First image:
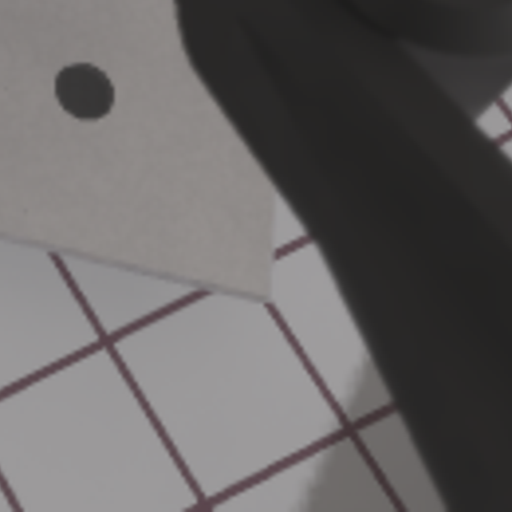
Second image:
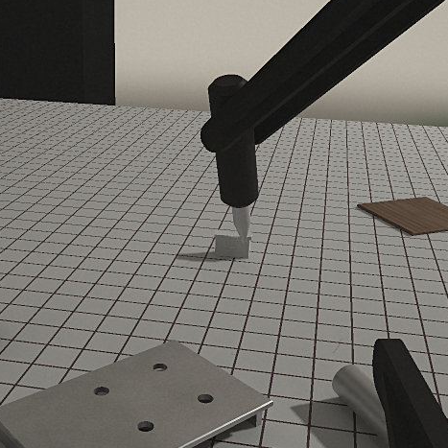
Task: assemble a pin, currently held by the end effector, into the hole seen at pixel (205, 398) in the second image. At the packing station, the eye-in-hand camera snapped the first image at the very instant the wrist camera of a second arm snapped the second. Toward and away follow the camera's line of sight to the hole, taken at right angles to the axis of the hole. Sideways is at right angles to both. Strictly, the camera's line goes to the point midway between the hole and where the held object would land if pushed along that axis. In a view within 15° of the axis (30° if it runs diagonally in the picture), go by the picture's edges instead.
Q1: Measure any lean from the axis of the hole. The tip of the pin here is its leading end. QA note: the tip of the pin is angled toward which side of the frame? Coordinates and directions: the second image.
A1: Right
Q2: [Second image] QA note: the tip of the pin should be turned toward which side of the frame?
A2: Left
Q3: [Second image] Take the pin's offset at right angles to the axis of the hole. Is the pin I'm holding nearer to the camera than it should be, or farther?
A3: It's nearer than it should be.
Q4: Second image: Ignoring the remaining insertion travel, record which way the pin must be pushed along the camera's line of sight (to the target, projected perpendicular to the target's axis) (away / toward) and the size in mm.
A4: Away, 10.0 mm
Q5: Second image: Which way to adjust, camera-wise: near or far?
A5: Far.
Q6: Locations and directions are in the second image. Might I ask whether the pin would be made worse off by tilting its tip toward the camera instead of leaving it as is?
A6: No
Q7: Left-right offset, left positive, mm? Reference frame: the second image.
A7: -11.3 mm
